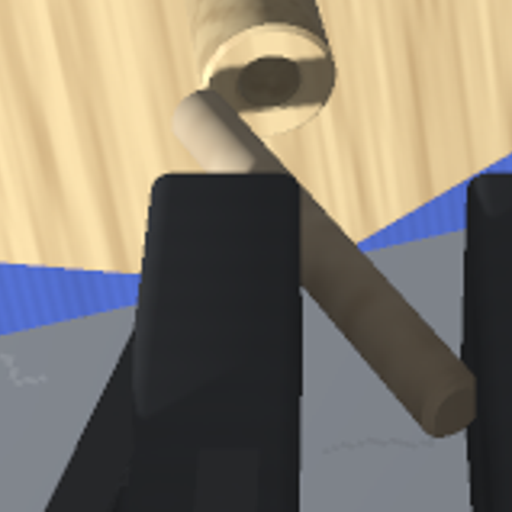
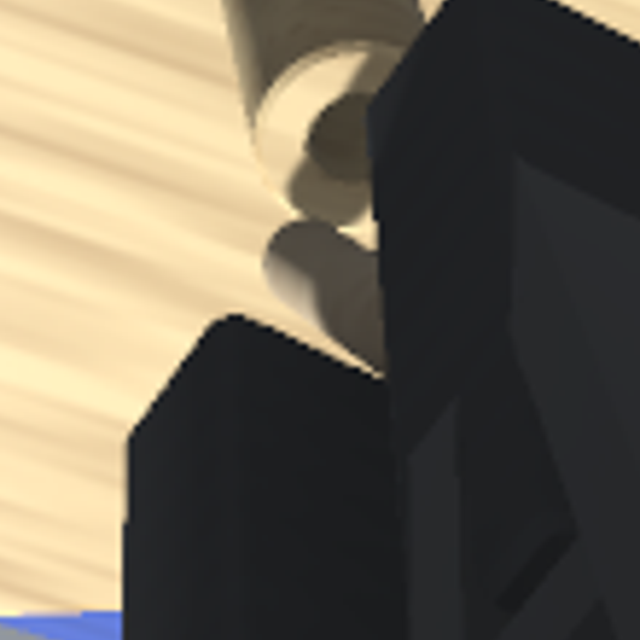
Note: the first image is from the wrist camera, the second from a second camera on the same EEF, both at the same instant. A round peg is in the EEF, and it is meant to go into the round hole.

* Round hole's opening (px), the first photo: (270, 84)
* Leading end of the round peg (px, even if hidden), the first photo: (195, 111)
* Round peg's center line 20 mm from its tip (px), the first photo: (339, 276)
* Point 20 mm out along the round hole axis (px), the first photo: (317, 277)
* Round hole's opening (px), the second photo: (357, 141)
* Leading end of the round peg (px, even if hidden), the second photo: (303, 261)
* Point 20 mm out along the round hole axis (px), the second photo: (419, 363)
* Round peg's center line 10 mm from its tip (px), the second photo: (360, 300)
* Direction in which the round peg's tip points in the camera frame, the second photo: [-0.21, 0.06, 0.98]
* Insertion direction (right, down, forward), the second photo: [-0.08, -0.26, 0.96]
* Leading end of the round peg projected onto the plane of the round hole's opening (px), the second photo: (298, 239)
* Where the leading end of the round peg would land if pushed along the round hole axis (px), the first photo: (191, 94)
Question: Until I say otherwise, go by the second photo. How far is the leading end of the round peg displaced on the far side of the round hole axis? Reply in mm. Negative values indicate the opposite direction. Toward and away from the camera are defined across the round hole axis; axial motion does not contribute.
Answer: 4.1
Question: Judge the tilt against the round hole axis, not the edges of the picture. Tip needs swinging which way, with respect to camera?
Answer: Toward the camera.
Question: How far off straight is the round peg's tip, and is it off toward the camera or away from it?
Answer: 16°, away from the camera
